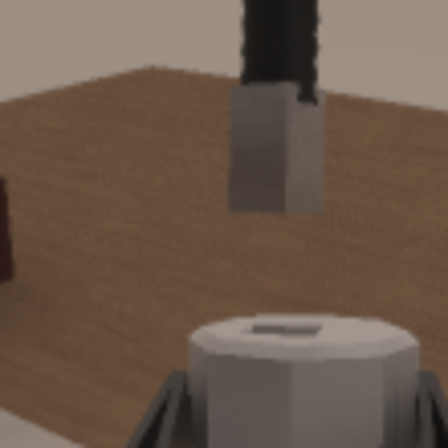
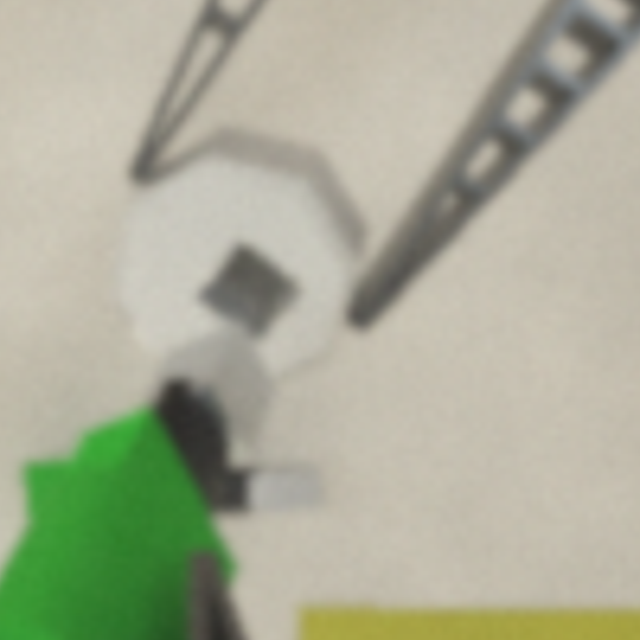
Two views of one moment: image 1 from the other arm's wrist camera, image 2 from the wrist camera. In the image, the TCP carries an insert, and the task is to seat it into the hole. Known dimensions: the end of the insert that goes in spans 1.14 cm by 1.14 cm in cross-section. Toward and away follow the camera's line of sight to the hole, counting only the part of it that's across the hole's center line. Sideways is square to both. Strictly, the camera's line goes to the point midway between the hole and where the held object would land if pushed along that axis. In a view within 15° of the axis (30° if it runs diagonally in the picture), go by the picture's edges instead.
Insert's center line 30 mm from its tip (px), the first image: (279, 35)
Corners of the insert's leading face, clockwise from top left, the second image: (172, 348), (240, 320), (275, 386), (208, 412)
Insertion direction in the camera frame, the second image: [0.18, -0.45, 0.88]
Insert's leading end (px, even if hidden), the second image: (224, 367)
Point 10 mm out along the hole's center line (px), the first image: (282, 268)
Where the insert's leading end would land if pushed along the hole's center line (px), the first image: (275, 325)
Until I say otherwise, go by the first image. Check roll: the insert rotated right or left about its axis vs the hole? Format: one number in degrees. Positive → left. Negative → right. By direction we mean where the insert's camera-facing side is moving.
27.3
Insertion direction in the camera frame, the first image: [-0.02, 0.99, 0.15]
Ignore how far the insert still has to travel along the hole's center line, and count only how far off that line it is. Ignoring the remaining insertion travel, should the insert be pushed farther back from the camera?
No.
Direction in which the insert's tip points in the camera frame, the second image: [0.21, -0.48, 0.85]
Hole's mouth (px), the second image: (250, 293)
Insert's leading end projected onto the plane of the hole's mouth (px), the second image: (244, 319)
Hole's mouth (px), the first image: (282, 329)
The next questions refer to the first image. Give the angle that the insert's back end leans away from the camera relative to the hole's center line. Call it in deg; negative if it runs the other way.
3.0
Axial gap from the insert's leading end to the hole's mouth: 19 mm
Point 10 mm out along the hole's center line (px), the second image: (240, 317)
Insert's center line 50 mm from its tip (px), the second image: (141, 546)
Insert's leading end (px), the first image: (275, 213)
